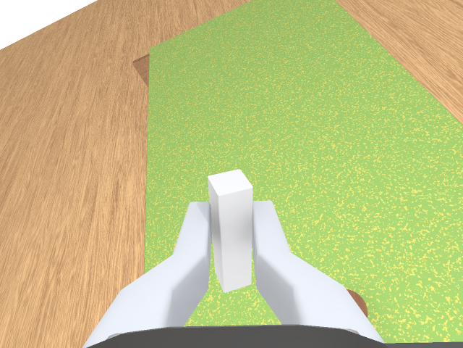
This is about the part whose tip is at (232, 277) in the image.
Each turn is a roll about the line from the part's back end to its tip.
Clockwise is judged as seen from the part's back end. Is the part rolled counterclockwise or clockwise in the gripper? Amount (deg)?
counterclockwise, 20°
